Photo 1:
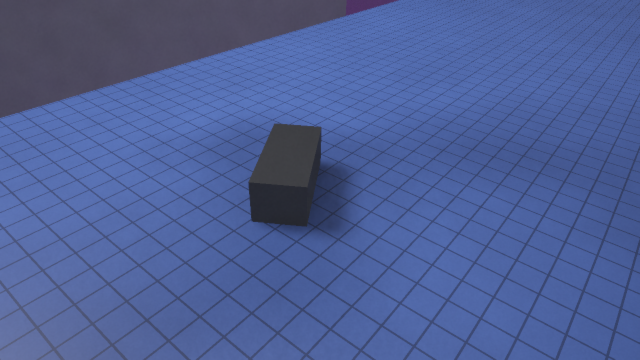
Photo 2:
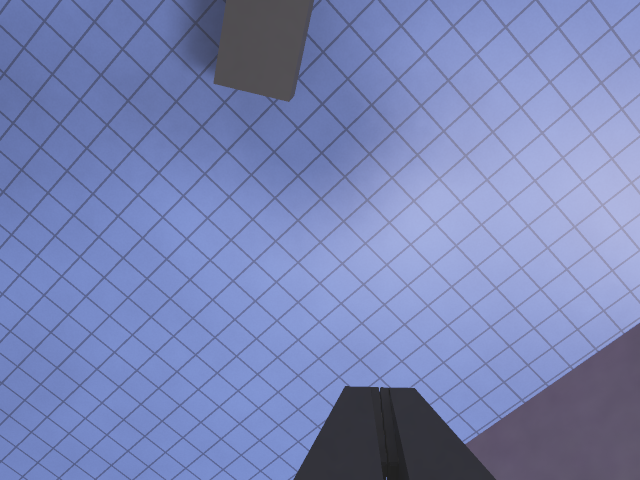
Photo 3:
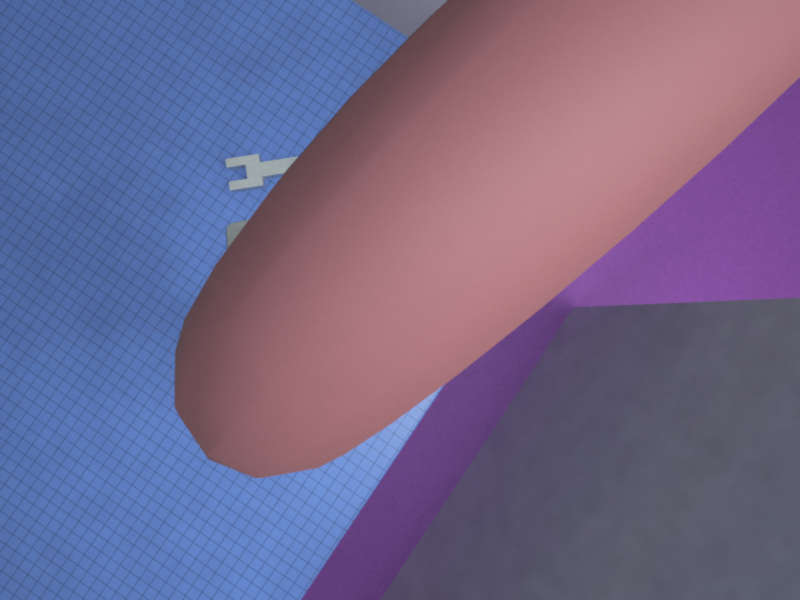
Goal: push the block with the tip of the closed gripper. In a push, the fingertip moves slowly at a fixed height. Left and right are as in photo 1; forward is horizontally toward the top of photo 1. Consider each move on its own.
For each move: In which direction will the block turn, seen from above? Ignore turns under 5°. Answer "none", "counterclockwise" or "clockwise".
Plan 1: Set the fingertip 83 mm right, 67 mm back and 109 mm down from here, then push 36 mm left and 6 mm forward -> counterclockwise
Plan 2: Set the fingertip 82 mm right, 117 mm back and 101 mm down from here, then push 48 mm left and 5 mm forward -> clockwise
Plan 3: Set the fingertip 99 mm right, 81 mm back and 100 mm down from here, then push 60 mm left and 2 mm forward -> counterclockwise
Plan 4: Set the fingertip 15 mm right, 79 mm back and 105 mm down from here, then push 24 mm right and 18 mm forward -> clockwise
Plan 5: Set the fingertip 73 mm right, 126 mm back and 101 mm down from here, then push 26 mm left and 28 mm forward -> clockwise
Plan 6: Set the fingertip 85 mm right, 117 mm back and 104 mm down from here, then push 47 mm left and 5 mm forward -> clockwise
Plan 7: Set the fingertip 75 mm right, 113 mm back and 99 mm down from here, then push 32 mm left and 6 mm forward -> clockwise
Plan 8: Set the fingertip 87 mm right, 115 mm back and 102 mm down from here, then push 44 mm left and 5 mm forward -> clockwise
